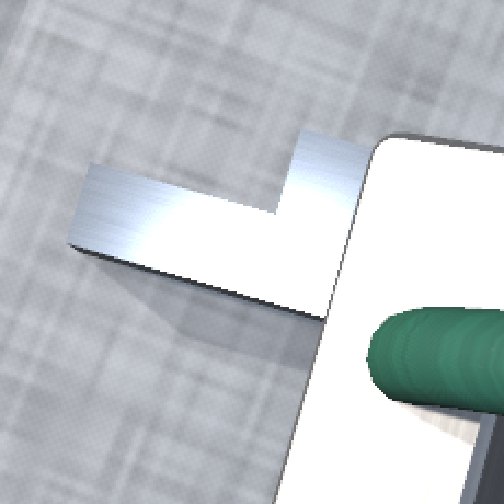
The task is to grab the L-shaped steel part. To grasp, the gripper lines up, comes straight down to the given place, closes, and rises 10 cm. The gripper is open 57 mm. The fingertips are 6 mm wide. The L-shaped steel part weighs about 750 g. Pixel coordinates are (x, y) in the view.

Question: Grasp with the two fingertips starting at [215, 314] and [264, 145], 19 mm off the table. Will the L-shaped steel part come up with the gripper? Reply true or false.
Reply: true
